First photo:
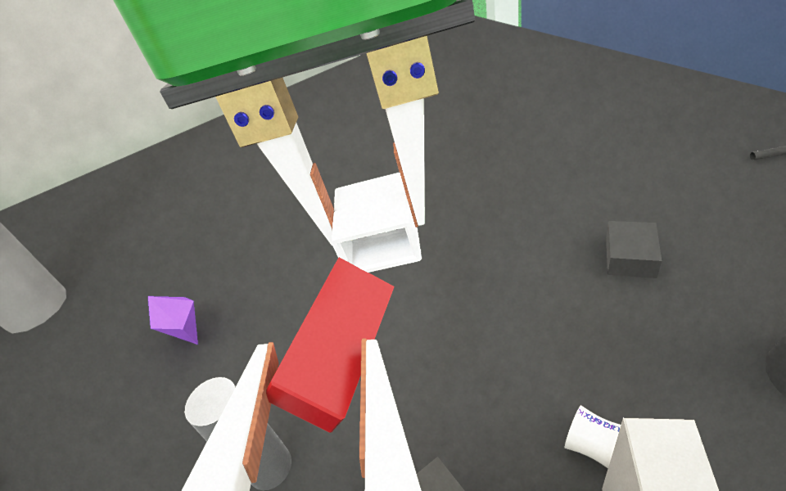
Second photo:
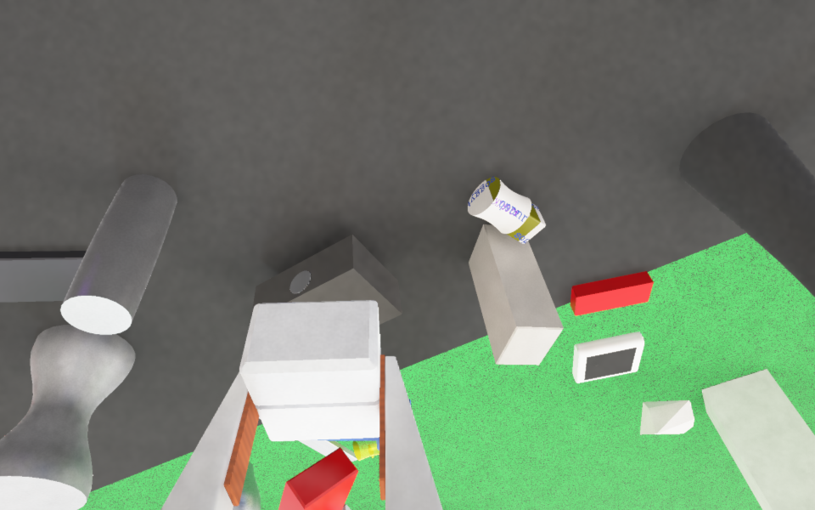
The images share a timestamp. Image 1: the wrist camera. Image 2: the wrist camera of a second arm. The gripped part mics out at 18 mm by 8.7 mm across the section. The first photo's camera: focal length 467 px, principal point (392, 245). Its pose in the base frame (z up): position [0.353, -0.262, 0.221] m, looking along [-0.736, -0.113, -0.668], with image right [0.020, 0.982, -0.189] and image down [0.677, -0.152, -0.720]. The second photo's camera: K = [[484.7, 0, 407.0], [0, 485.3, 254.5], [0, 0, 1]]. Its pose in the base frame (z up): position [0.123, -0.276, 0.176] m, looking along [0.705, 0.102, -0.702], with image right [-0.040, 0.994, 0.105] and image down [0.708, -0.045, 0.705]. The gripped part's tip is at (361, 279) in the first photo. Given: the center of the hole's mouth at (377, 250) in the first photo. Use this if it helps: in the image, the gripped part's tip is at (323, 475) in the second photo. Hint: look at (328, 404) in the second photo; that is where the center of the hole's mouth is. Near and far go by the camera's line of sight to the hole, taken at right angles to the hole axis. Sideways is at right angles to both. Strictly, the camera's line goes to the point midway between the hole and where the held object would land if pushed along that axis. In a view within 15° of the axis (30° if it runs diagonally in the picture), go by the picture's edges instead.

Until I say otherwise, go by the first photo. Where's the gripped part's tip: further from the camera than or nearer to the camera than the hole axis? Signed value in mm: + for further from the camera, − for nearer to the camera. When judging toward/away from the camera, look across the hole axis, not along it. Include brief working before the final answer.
The first photo: tip at (361, 279), hole at (377, 250)
The second photo: tip at (323, 475), hole at (328, 404)
Let g be the gap along the axis, d the offset away from the first photo's camera, and s the offset to the right in the first photo
s ≈ -5.2 mm
In the first photo it looks 8.2 mm out along the axis: 0.68 g + 0.74 d + 0.02 s = 8.2
In the second photo it looks 17.3 mm out along the axis: 0.49 g - 0.87 d + 0.01 s = 17.3
Solving: g = 21.0 mm, d = -8.1 mm
So: -8.1

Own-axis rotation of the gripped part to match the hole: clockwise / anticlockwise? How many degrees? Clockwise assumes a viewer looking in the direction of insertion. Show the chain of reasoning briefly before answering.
Across its tip, its midline runs from (336, 265) to (386, 292)
Matched to the hole, that would run from (336, 279) to (388, 279)
So it's rolled about 40° clockwise
So: Anticlockwise, 40°

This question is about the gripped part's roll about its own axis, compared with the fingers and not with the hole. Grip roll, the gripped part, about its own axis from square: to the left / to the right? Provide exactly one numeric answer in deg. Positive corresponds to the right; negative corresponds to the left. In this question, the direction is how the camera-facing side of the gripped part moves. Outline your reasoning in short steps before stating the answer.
Across its tip, its midline runs from (336, 265) to (386, 292)
Square in the fingers, that would run from (334, 274) to (389, 284)
So it's rolled about 27° to the right
So: 27

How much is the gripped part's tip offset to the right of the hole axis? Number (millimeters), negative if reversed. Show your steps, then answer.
Tip at (361, 279), hole at (377, 250)
Gap along the axis ≈ 21.1 mm
Pushed straight in, it lands at (361, 233)
Its miss has a component of 15.7 px to the left
Scale that way ≈ 3.0 px/mm
Offset = 15.7 / 3.0 = 5.2 mm
So: -5.2

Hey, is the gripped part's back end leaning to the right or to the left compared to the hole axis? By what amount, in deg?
Left, 18°

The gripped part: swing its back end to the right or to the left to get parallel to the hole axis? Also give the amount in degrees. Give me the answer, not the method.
Right, 18°

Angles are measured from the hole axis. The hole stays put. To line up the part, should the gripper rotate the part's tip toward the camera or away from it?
Rotate the tip 3° toward the camera.

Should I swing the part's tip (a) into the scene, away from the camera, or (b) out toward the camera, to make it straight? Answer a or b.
b

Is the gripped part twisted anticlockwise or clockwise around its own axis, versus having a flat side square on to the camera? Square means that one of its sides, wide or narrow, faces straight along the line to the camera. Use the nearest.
Clockwise

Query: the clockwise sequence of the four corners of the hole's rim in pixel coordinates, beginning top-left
(340, 244), (405, 229), (413, 256), (352, 270)

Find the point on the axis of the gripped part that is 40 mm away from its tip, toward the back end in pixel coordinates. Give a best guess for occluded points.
(308, 394)

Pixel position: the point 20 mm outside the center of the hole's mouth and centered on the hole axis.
(379, 294)

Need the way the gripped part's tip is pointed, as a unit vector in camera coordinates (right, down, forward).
[0.25, -0.61, 0.75]

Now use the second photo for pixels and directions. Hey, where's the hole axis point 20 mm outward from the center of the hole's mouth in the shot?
(336, 439)

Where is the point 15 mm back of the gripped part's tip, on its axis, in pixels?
(314, 502)

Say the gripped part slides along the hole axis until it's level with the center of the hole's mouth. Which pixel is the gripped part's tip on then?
(313, 440)

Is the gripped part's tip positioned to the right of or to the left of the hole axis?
Left

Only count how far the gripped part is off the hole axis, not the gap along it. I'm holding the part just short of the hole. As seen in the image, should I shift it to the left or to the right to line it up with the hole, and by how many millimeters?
To the right, 5.6 mm
